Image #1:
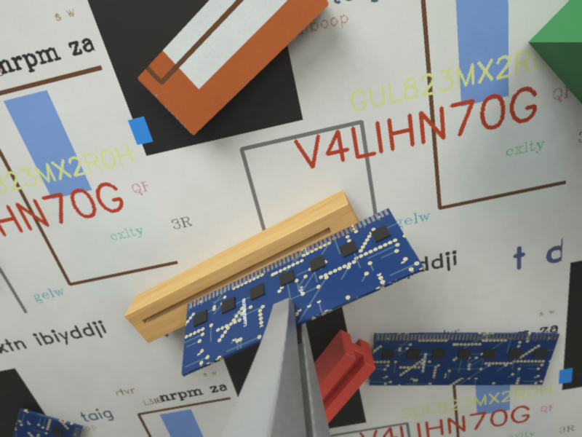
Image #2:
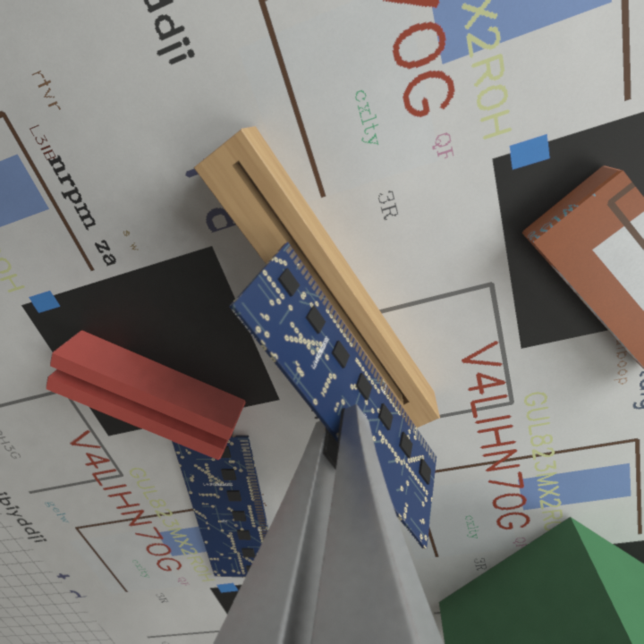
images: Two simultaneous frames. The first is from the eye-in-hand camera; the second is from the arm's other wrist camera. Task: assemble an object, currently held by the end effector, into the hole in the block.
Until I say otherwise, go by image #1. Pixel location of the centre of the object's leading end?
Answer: [284, 259]
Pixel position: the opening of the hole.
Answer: [232, 278]
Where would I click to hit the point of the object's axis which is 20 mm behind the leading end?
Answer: [290, 292]
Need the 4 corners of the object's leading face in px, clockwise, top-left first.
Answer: [192, 301], [382, 210], [383, 213], [194, 303]
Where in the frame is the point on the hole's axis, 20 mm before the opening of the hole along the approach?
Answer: [226, 304]
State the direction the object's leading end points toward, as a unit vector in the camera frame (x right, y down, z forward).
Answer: [-0.14, -0.58, 0.80]
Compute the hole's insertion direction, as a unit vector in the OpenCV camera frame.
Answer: [-0.01, -0.41, 0.91]
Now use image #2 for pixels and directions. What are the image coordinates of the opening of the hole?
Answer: [330, 296]
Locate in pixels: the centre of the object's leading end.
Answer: [368, 361]
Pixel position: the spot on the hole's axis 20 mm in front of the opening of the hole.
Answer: [324, 323]
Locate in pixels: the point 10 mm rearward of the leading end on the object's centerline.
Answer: [362, 380]
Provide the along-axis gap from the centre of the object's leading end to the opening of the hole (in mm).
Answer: 2.9
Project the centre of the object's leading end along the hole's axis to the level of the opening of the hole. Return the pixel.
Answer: [368, 357]
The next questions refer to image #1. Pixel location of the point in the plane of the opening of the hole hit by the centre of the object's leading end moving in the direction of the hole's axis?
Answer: [284, 255]
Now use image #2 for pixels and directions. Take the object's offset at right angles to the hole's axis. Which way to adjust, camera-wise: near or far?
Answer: Near.
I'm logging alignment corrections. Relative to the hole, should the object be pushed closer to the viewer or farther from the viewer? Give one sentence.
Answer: It should be pushed closer to the viewer.
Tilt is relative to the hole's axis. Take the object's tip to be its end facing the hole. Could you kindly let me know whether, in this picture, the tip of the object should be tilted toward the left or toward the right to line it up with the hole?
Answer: The tip should be tilted toward the left.
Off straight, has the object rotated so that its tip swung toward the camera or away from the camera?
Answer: Toward the camera
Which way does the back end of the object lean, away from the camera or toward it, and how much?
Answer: Away from the camera, 9 degrees.
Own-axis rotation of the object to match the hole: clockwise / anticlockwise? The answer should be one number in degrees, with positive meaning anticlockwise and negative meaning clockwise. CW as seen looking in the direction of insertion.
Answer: 1
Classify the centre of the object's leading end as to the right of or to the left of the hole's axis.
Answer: Right
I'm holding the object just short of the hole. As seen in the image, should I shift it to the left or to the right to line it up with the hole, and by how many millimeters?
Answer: To the left, 15.0 mm
